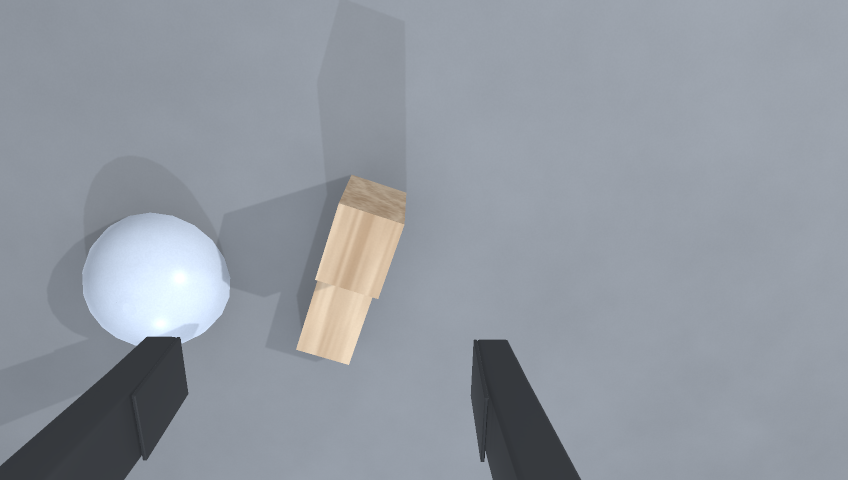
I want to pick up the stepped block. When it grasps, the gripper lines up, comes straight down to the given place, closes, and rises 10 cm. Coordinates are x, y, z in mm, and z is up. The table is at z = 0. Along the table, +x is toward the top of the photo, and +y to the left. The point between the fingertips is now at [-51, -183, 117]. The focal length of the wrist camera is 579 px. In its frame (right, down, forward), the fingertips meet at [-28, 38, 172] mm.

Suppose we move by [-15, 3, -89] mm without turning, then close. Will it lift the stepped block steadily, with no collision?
No

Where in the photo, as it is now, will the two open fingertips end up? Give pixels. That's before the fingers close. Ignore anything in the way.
[256, 286] and [446, 288]

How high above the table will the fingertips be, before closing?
28 mm

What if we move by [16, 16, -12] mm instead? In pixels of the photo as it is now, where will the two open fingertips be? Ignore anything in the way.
[141, 297] and [419, 300]

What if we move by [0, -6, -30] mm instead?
[234, 318] and [480, 320]

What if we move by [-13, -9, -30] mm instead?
[249, 351] and [489, 353]

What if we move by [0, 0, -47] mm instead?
[232, 296] and [460, 298]

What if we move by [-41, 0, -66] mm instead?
[256, 365] and [455, 366]

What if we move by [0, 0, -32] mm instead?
[218, 316] and [463, 318]

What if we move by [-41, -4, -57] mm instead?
[259, 376] and [465, 377]
